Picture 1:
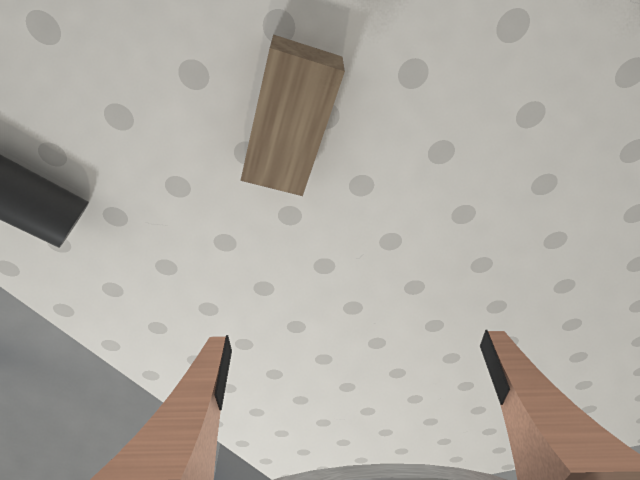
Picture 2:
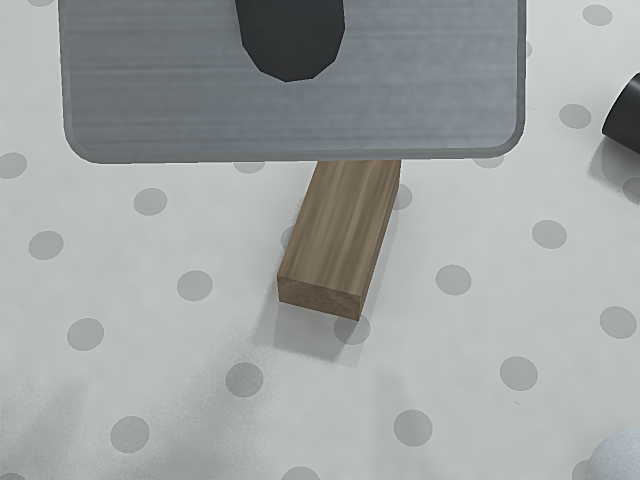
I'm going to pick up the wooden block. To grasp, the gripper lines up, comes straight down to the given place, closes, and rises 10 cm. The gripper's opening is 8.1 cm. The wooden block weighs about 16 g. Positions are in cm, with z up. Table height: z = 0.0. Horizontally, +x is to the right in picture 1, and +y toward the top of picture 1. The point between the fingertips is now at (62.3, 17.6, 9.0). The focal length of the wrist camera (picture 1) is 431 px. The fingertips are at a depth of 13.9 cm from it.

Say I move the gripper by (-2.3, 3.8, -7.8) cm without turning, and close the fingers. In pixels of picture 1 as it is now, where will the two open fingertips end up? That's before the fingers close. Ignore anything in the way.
(190, 127) and (390, 122)

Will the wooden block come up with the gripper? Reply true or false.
true
